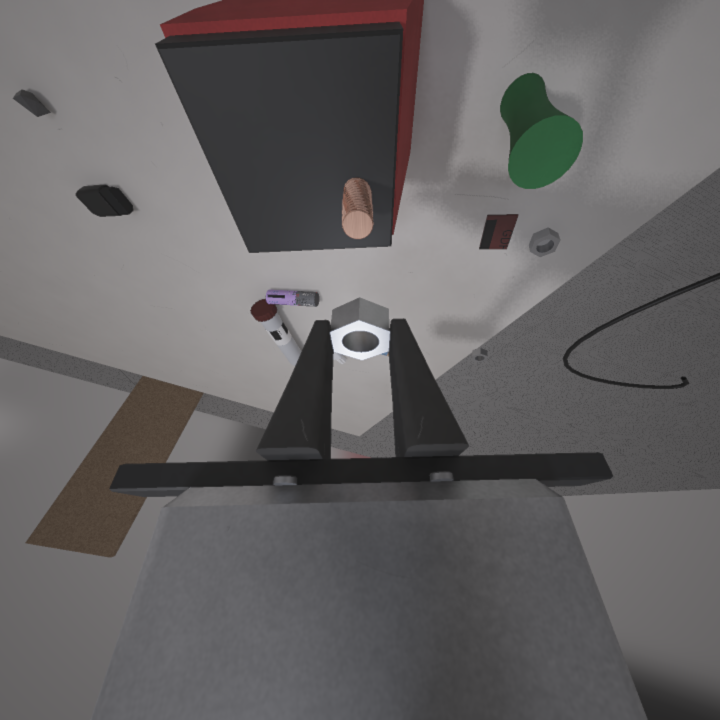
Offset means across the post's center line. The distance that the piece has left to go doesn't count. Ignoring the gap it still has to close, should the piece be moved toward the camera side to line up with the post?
Yes
